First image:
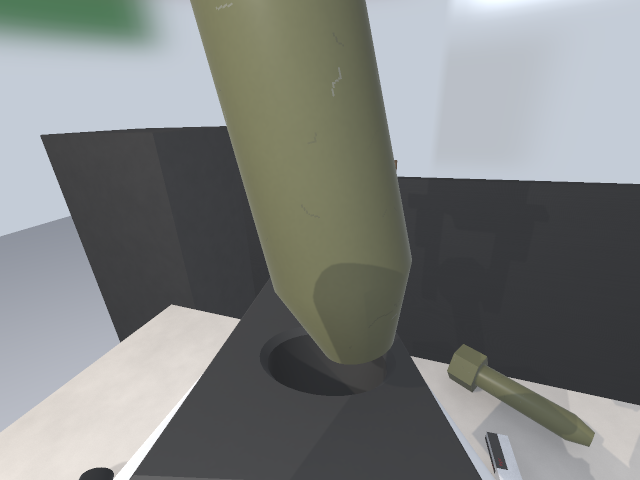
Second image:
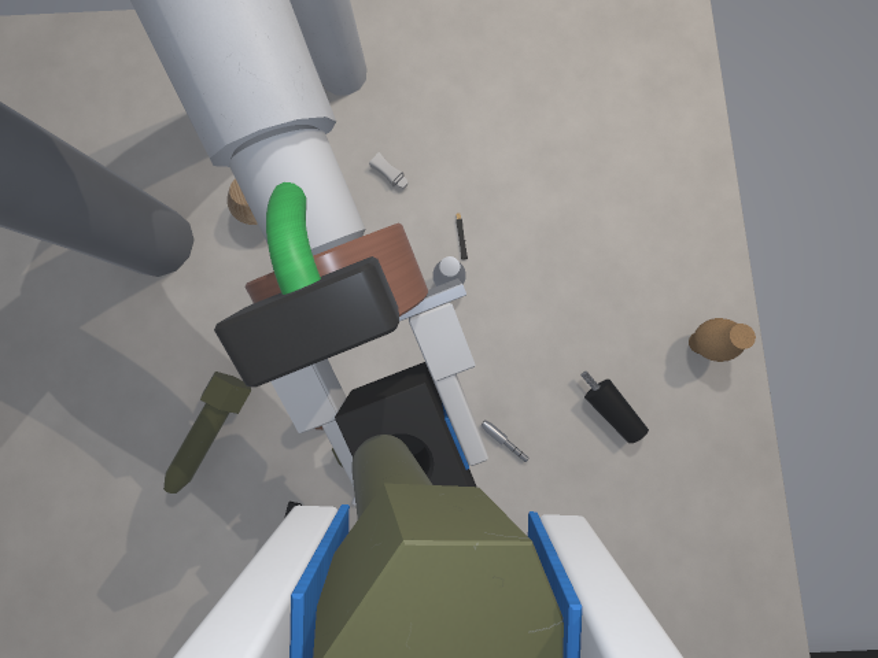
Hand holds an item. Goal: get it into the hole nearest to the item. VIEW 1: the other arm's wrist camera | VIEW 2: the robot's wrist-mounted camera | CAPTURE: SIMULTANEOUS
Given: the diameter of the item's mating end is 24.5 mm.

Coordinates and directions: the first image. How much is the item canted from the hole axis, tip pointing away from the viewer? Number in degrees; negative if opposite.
7
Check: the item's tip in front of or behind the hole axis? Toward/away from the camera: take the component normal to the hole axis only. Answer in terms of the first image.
In front
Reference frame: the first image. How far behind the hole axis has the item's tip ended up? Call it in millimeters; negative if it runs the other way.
-11.6
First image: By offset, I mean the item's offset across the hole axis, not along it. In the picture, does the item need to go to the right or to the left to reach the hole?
It needs to go to the left.
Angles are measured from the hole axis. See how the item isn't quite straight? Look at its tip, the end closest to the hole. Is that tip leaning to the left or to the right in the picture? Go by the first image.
Right
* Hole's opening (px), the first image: (327, 352)
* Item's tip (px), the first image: (357, 341)
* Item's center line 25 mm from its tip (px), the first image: (327, 212)
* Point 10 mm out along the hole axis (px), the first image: (329, 311)
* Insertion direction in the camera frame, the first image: [-0.04, 0.99, 0.12]
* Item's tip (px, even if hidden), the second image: (378, 455)
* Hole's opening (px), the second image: (401, 464)
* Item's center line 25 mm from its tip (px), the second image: (385, 472)
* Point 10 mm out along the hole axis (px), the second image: (399, 475)
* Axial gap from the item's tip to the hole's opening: 9.0 mm
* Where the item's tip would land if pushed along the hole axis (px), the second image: (381, 446)
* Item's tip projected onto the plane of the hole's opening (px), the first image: (355, 385)
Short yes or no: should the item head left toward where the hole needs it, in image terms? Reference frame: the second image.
No
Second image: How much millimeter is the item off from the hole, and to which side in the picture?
10.8 mm to the left
